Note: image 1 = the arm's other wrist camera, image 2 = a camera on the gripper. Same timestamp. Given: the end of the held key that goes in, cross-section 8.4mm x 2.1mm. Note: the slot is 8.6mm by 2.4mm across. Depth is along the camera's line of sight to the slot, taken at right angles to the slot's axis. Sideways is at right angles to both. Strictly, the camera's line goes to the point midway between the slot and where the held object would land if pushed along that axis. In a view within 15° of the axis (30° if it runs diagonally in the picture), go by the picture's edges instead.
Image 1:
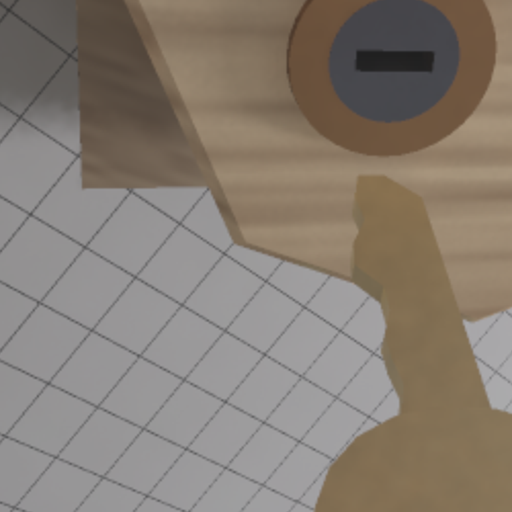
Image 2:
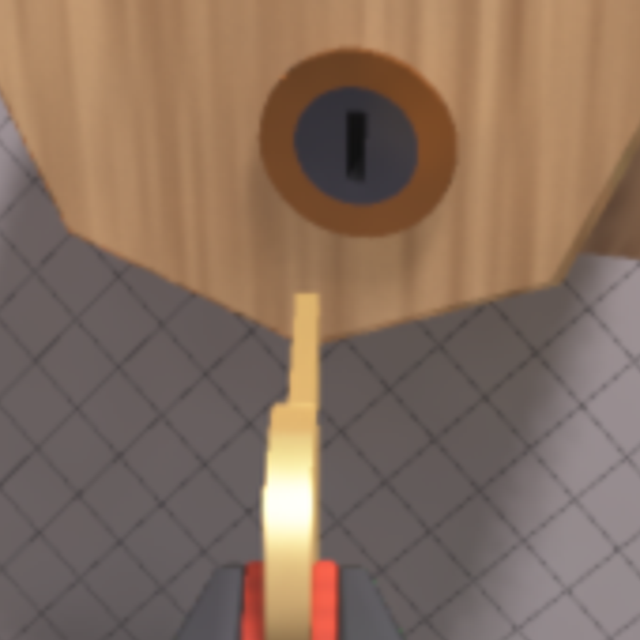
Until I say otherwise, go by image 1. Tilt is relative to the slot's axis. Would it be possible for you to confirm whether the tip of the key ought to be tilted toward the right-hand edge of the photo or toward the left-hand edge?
It ought to be tilted toward the left-hand edge.

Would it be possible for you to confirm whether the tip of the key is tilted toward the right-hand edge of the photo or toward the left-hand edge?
It is tilted toward the right-hand edge.

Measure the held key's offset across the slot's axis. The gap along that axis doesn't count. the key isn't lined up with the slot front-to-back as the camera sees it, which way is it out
forward, toward the camera

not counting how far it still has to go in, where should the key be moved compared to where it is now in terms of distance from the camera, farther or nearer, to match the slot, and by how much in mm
farther, 3.7 mm

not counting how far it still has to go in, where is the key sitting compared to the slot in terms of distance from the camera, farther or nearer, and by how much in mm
nearer, 3.7 mm

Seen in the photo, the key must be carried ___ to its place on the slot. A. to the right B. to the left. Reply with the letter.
A

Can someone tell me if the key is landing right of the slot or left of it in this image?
It's landing left of it.

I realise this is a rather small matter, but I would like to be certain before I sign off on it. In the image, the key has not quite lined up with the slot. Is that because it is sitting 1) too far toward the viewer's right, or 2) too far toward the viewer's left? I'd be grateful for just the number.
2

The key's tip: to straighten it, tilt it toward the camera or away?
Away, by 11.5°.
